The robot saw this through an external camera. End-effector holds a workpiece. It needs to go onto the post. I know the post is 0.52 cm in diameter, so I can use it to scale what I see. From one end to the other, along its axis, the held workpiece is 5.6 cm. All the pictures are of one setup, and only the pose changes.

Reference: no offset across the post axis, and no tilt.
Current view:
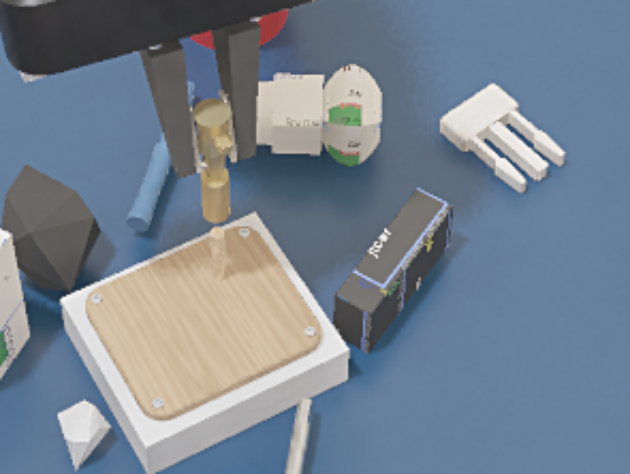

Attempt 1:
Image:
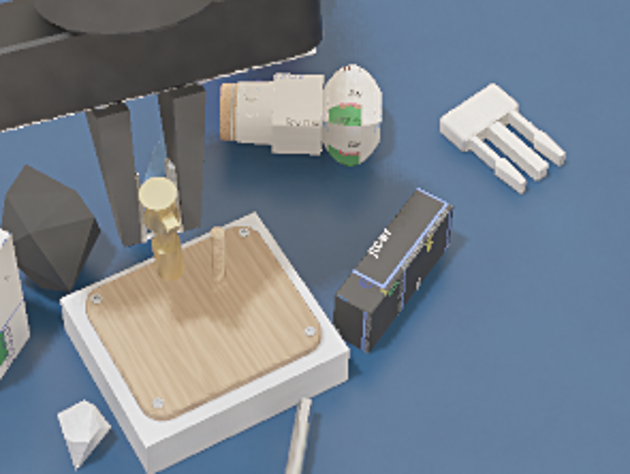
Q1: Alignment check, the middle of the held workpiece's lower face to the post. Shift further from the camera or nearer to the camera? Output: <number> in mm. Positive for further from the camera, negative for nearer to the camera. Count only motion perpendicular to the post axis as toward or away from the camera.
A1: 16.1

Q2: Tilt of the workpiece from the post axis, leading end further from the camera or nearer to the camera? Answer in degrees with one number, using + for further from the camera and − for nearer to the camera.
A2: 8

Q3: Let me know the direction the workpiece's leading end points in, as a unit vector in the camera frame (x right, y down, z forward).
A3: [0.04, 0.53, 0.85]

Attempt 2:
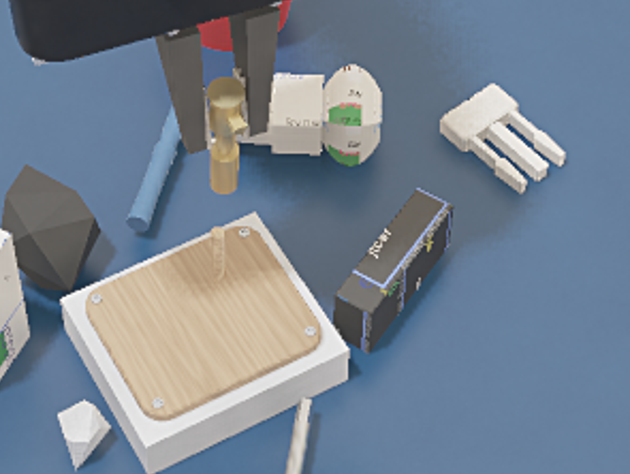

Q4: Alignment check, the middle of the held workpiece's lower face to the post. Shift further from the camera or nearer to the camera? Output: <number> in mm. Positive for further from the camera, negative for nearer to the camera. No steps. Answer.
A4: 2.1

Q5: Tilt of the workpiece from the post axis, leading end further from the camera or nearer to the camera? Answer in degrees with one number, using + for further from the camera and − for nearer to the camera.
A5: 6

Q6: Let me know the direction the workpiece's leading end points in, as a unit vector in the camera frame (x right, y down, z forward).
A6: [-0.03, 0.56, 0.83]

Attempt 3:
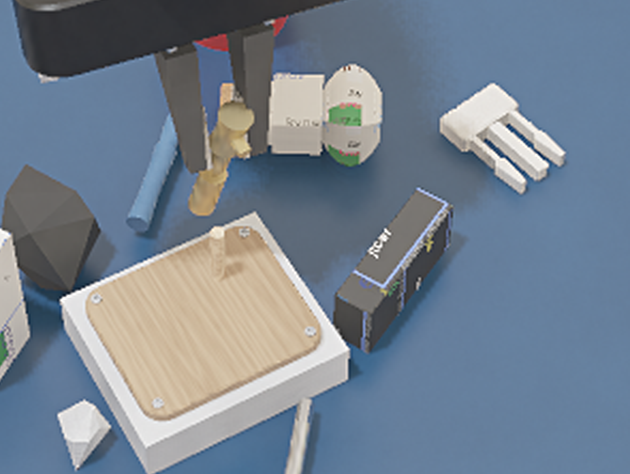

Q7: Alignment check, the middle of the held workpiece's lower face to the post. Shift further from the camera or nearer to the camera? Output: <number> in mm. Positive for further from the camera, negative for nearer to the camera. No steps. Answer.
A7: -8.9

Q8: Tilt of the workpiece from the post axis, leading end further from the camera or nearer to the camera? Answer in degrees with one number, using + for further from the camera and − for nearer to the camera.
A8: 3

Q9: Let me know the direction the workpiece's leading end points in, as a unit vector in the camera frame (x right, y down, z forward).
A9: [-0.24, 0.59, 0.77]

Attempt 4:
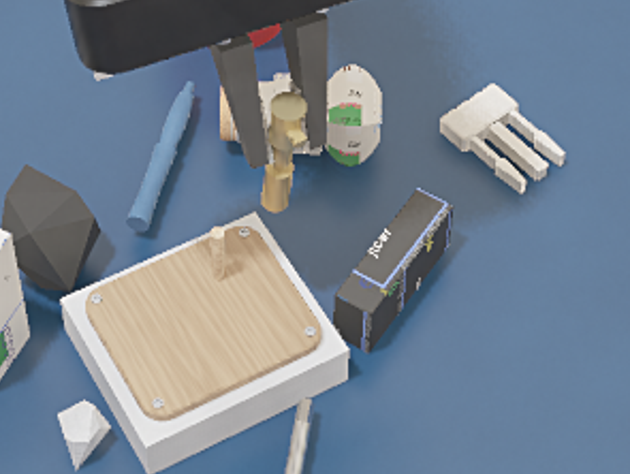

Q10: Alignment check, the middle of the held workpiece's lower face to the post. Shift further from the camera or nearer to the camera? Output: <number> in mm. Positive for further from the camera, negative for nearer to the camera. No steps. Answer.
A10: -6.0

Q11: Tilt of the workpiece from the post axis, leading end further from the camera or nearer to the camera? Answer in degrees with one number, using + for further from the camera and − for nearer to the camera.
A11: 2

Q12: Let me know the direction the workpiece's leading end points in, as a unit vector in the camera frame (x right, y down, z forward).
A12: [-0.08, 0.62, 0.78]
